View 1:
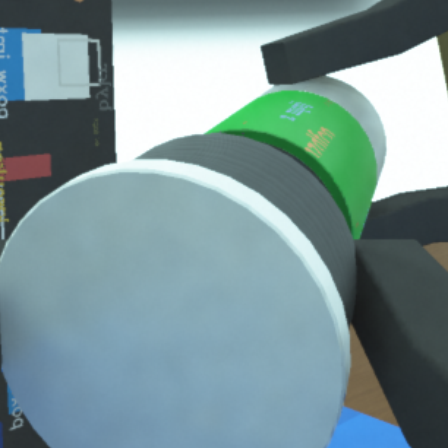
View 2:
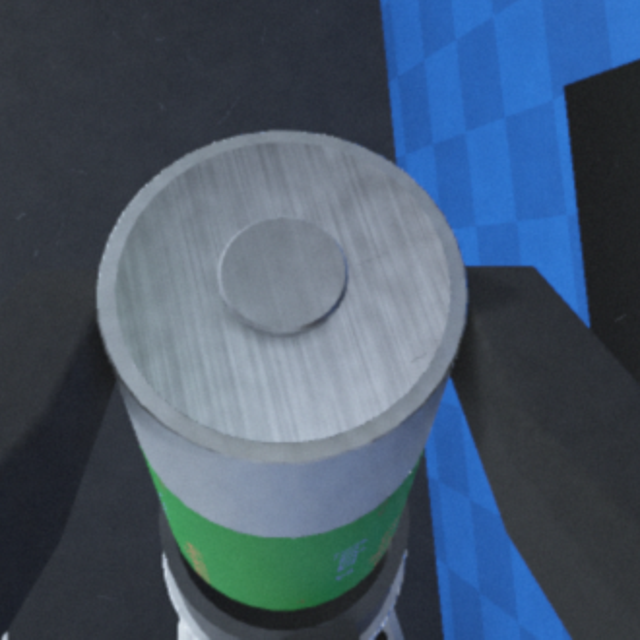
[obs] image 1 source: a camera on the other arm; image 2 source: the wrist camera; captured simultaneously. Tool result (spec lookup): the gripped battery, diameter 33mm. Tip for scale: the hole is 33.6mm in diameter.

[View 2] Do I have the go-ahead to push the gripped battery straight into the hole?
Yes. It's lined up and straight, so guide it straight in.
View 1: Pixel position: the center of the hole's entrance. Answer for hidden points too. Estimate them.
(219, 266)
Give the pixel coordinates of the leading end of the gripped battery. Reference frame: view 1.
(245, 232)
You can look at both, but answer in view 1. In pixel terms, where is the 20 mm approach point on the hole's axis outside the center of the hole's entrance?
(254, 220)
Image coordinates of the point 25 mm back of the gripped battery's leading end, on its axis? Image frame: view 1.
(279, 188)
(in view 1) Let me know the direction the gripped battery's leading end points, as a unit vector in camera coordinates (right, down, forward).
[-0.33, 0.24, -0.91]
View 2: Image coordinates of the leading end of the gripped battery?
(284, 482)
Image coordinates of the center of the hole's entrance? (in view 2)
(284, 509)
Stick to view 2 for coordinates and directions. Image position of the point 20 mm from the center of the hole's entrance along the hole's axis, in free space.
(284, 468)
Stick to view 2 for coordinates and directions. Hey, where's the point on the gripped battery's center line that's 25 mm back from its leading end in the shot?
(284, 419)
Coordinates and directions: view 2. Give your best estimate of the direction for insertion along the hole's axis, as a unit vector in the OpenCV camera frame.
[-0.02, 0.57, 0.82]
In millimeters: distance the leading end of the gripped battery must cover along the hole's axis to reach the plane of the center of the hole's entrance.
13.9 mm
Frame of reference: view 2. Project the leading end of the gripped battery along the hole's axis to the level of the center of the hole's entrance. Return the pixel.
(284, 509)
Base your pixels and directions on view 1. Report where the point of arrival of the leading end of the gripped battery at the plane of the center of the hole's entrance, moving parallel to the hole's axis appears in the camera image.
(219, 266)
